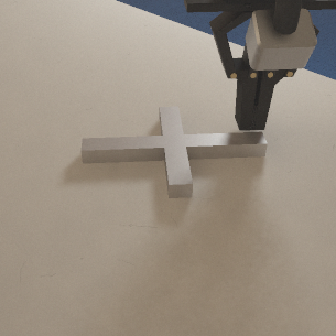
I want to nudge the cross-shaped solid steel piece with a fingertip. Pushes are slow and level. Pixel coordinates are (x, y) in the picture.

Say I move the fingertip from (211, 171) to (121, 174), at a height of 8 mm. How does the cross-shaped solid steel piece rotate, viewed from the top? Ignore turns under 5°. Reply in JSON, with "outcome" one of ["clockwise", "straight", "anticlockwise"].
{"outcome": "clockwise"}

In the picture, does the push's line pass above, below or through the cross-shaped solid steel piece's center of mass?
Below it

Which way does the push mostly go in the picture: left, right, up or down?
left
